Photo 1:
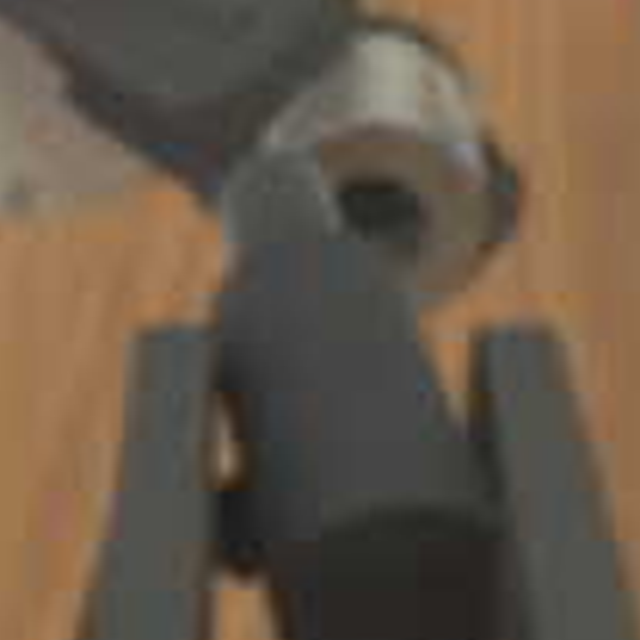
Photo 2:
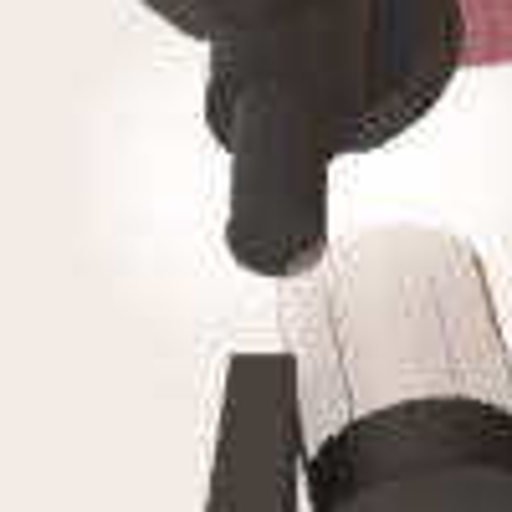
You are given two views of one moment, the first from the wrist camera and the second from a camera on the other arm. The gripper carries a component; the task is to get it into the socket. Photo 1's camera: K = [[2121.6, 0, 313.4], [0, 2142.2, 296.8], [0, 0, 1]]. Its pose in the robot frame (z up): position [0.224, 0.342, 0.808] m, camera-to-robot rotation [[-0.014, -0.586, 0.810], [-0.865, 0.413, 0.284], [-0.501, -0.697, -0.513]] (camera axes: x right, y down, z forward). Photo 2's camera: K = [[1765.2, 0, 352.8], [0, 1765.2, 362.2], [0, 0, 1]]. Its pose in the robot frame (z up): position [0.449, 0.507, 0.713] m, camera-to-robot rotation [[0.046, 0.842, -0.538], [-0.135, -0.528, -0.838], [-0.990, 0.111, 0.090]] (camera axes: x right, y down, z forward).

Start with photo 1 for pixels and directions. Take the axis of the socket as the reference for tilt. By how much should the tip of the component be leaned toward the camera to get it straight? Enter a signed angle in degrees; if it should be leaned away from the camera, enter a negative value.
-5°
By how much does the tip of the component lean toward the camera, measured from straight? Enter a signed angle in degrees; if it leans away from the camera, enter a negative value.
5°
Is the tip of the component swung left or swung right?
It's swung left.
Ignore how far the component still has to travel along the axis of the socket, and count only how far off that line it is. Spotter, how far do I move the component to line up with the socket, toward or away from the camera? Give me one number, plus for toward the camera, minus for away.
-4.5 mm
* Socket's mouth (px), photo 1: (373,227)
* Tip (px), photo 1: (272,197)
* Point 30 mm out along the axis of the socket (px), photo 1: (384,429)
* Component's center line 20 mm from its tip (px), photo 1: (317,345)
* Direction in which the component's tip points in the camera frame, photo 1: [-0.17, -0.54, 0.82]
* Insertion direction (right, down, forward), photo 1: [0.00, -0.47, 0.88]
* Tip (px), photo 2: (276,244)
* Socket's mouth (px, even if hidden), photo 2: (380,291)
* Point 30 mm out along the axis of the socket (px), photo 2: (326,50)
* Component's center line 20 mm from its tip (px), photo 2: (284,90)
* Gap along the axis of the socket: 3.8 mm
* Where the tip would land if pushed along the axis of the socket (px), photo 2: (282,278)
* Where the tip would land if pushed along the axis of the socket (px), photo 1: (273,176)
